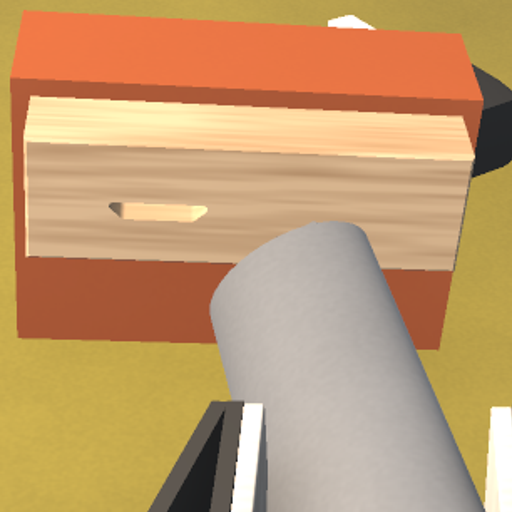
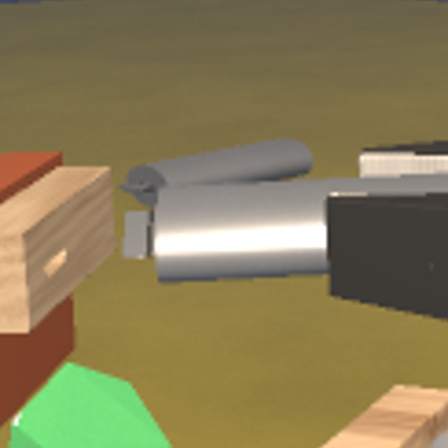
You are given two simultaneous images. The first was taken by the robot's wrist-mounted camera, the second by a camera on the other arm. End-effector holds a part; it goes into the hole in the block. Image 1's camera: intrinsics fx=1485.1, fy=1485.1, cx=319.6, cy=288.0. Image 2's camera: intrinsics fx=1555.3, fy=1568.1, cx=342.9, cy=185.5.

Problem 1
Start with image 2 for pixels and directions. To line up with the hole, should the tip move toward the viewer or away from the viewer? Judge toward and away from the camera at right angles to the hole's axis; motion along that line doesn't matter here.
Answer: Toward

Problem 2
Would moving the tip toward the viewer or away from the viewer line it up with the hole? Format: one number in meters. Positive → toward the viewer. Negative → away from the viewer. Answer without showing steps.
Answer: 0.0126

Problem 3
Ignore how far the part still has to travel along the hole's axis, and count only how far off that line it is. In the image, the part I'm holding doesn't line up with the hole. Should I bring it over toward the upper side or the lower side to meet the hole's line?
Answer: lower

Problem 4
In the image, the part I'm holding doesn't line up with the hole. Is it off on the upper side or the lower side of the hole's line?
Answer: upper

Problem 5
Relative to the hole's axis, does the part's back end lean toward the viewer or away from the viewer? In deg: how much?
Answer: Away, 7°

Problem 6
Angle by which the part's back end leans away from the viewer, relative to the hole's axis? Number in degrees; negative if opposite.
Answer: 7

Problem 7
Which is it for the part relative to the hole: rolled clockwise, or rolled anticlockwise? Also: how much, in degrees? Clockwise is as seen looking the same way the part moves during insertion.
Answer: Anticlockwise, 35°

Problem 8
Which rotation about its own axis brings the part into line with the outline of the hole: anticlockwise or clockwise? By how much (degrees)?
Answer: Clockwise, 35°

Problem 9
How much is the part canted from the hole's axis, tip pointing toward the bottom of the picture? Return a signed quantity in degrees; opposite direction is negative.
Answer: 3

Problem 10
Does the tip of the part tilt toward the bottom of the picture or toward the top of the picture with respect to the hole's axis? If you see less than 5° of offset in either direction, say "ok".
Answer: ok

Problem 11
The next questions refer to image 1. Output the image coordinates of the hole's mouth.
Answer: (158, 212)

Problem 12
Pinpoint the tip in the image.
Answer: (278, 247)

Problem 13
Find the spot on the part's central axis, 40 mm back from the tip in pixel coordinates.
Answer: (362, 494)

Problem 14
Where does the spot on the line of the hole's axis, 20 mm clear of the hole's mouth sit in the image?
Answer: (156, 317)

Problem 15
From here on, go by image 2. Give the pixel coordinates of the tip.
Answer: (124, 236)

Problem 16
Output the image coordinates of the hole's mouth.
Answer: (55, 263)

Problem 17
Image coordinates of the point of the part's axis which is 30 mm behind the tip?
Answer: (301, 227)

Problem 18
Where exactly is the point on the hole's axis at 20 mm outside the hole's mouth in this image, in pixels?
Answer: (176, 263)

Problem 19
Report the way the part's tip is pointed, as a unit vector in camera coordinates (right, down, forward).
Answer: [-1.00, 0.05, 0.00]

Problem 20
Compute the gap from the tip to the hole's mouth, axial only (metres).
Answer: 0.0080 m

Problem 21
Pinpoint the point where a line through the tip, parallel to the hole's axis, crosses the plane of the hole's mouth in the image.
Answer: (78, 236)

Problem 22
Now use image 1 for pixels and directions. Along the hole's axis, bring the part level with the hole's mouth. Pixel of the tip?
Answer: (274, 208)

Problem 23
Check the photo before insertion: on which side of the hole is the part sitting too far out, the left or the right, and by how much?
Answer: The right, 13.3 mm

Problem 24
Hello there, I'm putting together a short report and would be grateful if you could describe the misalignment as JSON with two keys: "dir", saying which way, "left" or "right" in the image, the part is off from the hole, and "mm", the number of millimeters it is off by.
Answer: {"dir": "right", "mm": 13.3}
